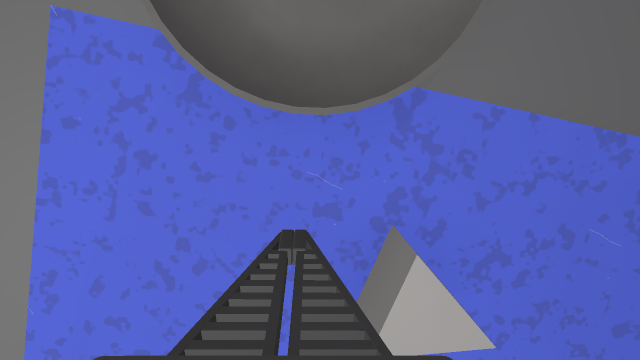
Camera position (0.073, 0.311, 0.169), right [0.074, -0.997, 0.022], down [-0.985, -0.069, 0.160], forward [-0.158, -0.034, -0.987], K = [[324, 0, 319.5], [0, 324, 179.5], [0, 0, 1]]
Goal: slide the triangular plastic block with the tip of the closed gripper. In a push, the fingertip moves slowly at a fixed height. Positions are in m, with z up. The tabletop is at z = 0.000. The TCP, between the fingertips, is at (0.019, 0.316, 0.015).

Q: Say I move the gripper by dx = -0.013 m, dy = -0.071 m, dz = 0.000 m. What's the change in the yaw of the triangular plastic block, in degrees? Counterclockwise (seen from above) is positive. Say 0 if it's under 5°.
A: -63

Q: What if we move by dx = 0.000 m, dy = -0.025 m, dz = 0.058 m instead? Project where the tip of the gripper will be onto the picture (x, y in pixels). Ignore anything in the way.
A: (360, 301)

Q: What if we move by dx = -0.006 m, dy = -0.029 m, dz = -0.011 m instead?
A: (348, 244)

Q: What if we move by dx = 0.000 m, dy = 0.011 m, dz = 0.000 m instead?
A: (272, 235)

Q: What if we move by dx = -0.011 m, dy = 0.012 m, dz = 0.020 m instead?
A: (263, 274)

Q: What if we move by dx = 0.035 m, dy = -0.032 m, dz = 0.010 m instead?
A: (367, 174)

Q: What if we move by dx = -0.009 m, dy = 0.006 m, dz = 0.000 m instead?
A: (281, 254)
